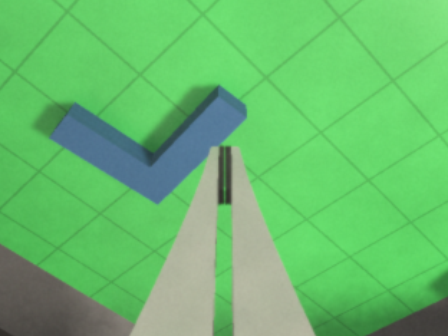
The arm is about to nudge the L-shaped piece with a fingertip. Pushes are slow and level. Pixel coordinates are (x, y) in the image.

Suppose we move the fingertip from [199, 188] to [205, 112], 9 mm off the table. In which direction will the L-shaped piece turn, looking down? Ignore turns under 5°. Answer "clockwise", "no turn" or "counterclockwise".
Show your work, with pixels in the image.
In the image, it goes mostly up.
The center of mass is at [153, 147].
The push's line passes right of the center of mass.
Pushing up, right of the center of mass, turns it counterclockwise.
Answer: counterclockwise
